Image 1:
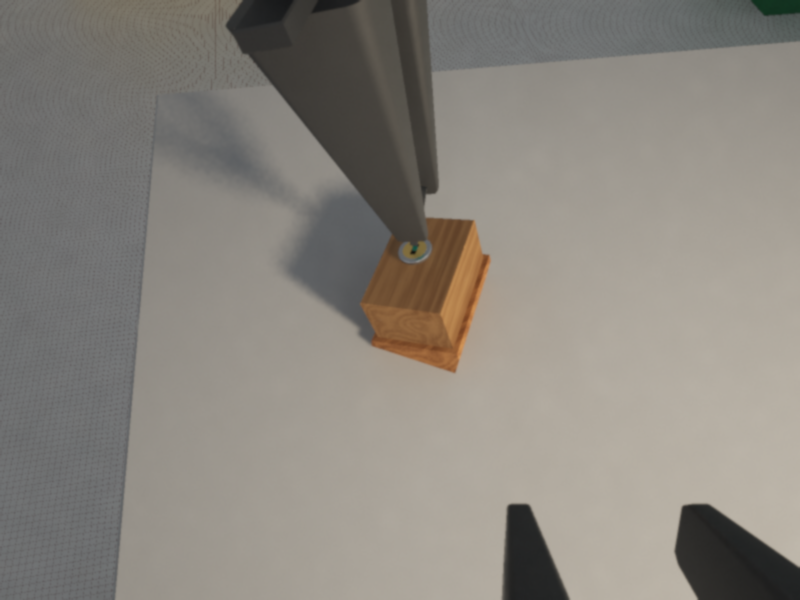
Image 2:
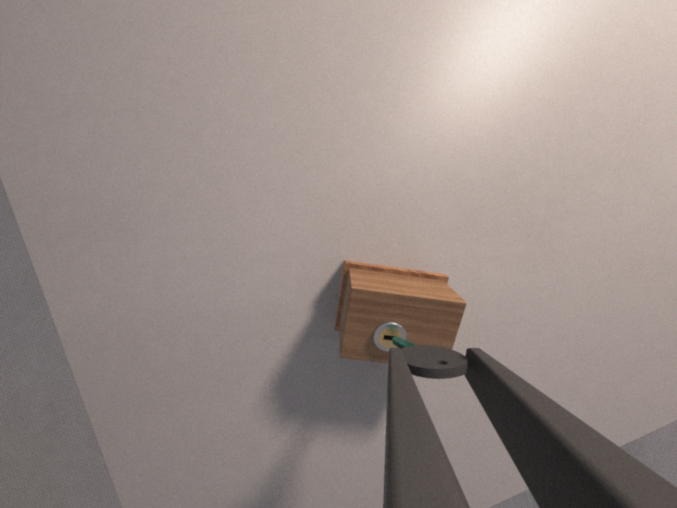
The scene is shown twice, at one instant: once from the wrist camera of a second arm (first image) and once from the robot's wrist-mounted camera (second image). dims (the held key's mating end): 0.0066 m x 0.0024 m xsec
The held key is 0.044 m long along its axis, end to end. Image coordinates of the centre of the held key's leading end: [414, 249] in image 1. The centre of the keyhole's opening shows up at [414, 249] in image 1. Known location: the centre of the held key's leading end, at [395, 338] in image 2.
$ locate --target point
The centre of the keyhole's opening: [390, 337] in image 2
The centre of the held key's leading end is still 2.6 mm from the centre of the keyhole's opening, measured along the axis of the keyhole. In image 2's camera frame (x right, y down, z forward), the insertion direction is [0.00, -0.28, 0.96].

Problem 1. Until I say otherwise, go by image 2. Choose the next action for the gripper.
Tilt the held key's back end 18 degrees to the left and 15 degrees away from the viewer, pivoting on its tip. Roll it 8 degrees clockwise, as seen from its back end. Move the held key 2.6 mm to the left. Then guide it straight in.
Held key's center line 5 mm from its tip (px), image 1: [415, 244]
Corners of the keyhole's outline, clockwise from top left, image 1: [414, 243], [419, 244], [415, 254], [409, 254]
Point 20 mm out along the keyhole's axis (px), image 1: [404, 221]
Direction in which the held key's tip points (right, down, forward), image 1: [-0.03, 0.38, 0.93]
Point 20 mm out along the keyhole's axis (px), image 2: [398, 364]
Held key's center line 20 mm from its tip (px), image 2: [415, 351]
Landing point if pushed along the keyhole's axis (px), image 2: [394, 336]
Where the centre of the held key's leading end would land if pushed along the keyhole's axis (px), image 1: [416, 252]
